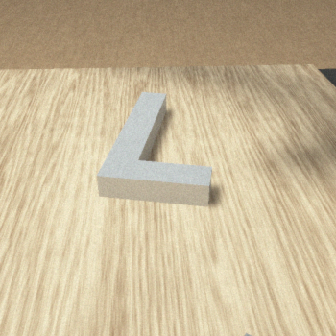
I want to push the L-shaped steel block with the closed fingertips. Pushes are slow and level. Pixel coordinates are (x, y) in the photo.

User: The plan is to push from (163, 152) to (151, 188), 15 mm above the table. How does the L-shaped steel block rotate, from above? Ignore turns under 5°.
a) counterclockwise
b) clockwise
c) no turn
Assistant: b
